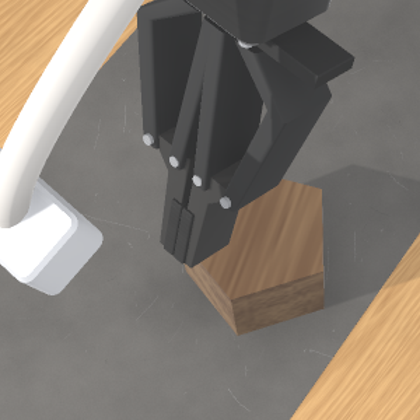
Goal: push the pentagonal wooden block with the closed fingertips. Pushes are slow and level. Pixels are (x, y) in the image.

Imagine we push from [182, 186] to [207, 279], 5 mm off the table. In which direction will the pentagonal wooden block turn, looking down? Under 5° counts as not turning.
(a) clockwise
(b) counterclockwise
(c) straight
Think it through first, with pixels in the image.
In the image, it goes mostly down.
The center of mass is at [259, 250]. Projected to the push's height, it's at [261, 265].
The push's line passes left of the center of mass.
Pushing down, left of the center of mass, turns it counterclockwise.
Answer: b
